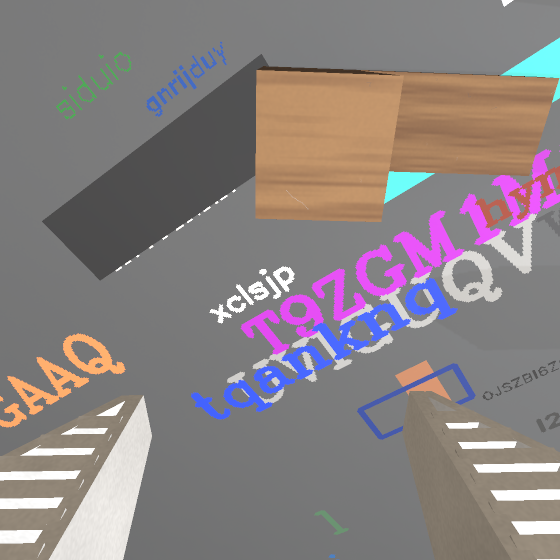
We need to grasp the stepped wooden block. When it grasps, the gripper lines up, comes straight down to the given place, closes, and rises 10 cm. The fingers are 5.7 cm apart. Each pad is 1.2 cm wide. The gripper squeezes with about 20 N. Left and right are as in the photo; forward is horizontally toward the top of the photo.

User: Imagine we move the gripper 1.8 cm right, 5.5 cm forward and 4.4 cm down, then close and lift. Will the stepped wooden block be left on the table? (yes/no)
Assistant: no

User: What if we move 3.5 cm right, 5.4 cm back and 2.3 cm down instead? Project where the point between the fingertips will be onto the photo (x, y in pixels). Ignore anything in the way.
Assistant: (382, 479)

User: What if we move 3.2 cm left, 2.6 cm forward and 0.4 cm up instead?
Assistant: (100, 329)

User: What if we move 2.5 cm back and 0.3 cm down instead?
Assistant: (277, 480)
